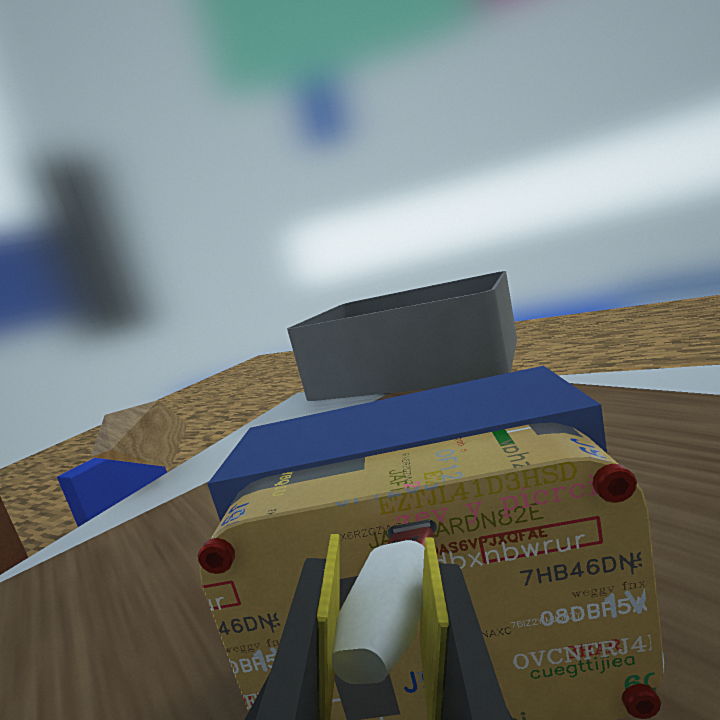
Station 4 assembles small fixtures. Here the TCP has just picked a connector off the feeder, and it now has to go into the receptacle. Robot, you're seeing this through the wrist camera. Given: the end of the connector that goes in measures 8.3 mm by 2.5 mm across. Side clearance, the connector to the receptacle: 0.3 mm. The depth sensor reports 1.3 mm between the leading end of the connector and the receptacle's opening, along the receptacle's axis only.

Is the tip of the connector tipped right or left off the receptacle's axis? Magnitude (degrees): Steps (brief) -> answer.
Tip at [412, 535]
20 mm back along its center line: [376, 622]
If it were straight, that would be at [422, 629]
The difference has a component of 45.8 px left
At about 7.56 px/mm, that's 45.8 / 7.56 = 6.1 mm
Its rear end leans asin(6.1 / 20) = 18° that way, so its tip points right
Answer: right, 18 degrees

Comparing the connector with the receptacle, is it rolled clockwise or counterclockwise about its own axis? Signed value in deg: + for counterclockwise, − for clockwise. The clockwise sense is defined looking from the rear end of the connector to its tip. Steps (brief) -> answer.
Across its tip, its midline runs from [391, 539] to [433, 531]
Matched to the receptacle, that would run from [390, 535] to [435, 535]
So it's rolled about 12° counterclockwise
Answer: 12

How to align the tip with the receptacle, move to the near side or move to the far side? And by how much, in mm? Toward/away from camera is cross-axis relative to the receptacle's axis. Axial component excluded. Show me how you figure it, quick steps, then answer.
Tip at [412, 535], receptacle at [412, 530]
Gap along the axis ≈ 1.3 mm
Pushed straight in, it lands at [411, 531]
Its miss has a component of 0.9 px to the far side
Scale that way ≈ 4.99 px/mm
Offset = 0.9 / 4.99 = 0.2 mm
Answer: near side, 0.2 mm

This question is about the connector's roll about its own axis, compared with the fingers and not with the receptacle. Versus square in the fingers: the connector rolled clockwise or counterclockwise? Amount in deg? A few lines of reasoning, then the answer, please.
Across its tip, its midline runs from [391, 539] to [433, 531]
Square in the fingers, that would run from [389, 530] to [435, 541]
So it's rolled about 27° counterclockwise
Answer: counterclockwise, 27 degrees

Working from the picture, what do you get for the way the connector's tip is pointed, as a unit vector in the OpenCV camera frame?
[0.35, -0.22, 0.91]

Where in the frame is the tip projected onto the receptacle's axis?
[412, 534]
